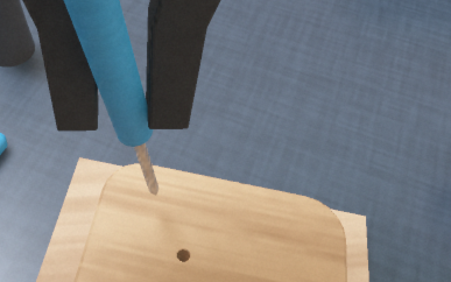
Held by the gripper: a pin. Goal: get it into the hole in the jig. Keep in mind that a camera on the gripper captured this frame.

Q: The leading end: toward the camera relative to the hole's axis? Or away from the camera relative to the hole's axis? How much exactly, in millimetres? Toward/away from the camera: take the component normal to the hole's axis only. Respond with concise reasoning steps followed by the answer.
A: Leading end at x=155, y=194, hole at x=183, y=255
Gap along the axis ≈ 6.6 mm
Pushed straight in, it lands at x=154, y=207
Its miss has a component of 42.1 px away from the camera
Scale that way ≈ 3.49 px/mm
Offset = 42.1 / 3.49 = 12.1 mm
=> Away, 12.1 mm

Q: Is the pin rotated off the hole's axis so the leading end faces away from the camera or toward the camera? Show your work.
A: Leading end at x=155, y=194
50 mm back along its center line: x=122, y=92
If it were straight, that would be at x=170, y=62
The difference has a component of 32.3 px toward the camera
At about 3.95 px/mm, that's 32.3 / 3.95 = 8.2 mm
Its top leans asin(8.2 / 50) = 9° that way, so its leading end points away from the camera
=> Away

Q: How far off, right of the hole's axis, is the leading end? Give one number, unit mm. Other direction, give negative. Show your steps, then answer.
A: Leading end at x=155, y=194, hole at x=183, y=255
Gap along the axis ≈ 6.6 mm
Pushed straight in, it lands at x=154, y=207
Its miss has a component of 36.1 px left
Scale that way ≈ 3.83 px/mm
Offset = 36.1 / 3.83 = 9.4 mm
=> -9.4

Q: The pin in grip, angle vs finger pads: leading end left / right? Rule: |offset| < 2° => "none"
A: Right
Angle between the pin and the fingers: 27°
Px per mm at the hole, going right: 4.0
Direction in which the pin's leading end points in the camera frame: [0.15, 0.53, 0.83]
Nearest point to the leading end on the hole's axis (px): x=186, y=243
